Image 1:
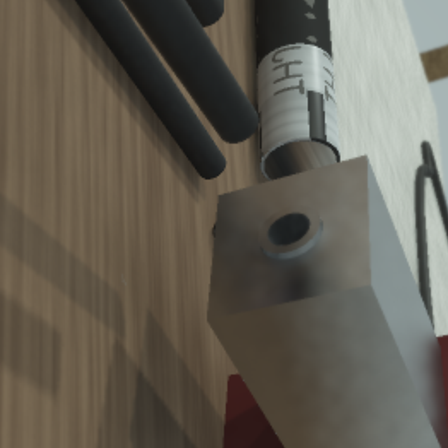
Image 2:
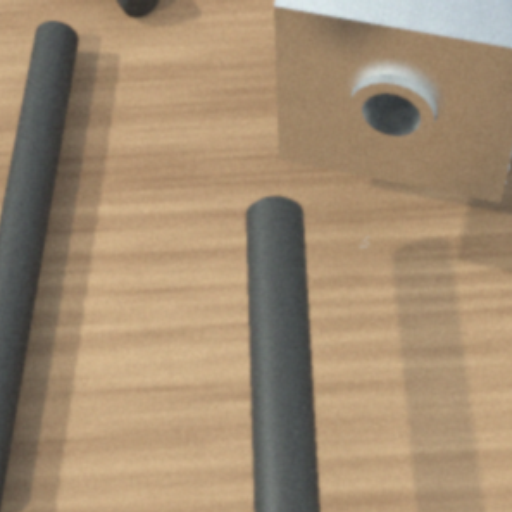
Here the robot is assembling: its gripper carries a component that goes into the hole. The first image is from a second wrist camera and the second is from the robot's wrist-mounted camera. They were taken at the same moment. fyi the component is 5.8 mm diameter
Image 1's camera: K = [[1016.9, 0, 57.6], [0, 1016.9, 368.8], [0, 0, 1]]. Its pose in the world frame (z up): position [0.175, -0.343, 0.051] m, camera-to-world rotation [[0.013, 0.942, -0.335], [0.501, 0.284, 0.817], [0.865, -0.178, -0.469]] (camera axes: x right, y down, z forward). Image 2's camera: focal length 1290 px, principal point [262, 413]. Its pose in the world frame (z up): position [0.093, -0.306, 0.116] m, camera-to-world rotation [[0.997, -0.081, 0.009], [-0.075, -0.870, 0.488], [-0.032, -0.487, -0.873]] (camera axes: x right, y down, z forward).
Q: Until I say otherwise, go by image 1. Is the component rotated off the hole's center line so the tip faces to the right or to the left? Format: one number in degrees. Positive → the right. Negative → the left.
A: 5

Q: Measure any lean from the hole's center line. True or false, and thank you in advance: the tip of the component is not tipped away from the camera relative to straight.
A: False

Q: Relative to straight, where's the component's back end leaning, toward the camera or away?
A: It's leaning toward the camera.

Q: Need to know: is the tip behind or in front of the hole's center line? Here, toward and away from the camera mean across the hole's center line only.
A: Behind

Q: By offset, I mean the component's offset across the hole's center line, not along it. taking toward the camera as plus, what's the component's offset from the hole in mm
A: -9.3 mm

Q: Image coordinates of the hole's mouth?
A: [288, 229]

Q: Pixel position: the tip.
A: [239, 126]

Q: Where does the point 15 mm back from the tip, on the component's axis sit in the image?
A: [196, 63]

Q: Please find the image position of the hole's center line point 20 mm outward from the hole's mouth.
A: [236, 121]

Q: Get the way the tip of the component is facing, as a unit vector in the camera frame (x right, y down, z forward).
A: [0.50, 0.33, 0.80]

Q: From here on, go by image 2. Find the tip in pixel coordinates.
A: [274, 211]

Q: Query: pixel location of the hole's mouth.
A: [391, 115]

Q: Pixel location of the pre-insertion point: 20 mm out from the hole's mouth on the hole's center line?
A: [343, 271]

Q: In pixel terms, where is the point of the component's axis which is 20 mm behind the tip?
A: [281, 383]

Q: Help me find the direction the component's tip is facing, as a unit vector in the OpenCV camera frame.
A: [-0.03, -0.87, 0.49]

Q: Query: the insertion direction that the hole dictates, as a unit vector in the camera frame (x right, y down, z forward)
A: [0.27, -0.84, 0.46]

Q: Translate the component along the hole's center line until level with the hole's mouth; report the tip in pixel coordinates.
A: [306, 118]

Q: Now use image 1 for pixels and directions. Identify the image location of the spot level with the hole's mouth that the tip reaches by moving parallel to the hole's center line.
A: [270, 190]

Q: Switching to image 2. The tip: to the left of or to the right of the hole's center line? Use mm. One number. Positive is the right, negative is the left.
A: -8.2

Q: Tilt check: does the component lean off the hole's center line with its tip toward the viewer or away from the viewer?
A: Away

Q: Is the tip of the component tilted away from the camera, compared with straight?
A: Yes
